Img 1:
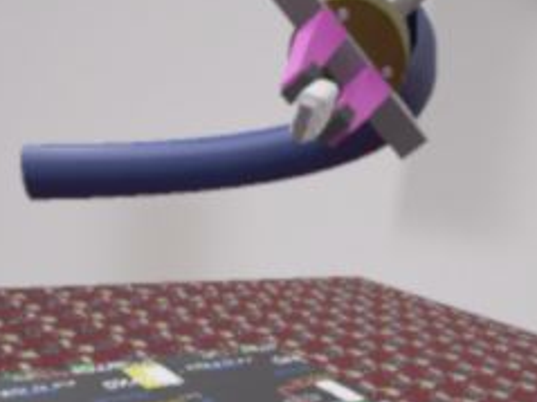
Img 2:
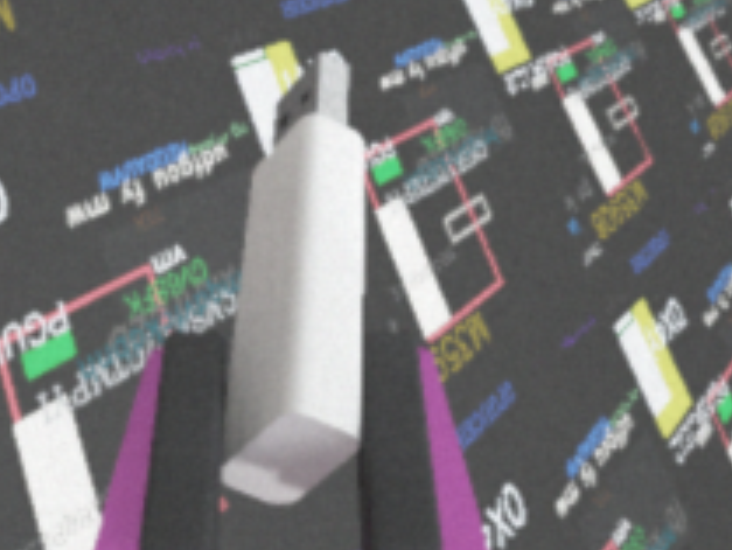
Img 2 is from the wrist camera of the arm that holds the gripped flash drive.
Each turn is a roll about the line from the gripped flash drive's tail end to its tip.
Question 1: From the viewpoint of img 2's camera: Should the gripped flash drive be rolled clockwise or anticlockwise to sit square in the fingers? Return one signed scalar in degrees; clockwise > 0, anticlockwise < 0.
-31
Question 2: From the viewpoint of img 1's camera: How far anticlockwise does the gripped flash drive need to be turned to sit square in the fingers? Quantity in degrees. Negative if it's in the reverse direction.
-31
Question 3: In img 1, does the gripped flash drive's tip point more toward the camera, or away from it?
Toward
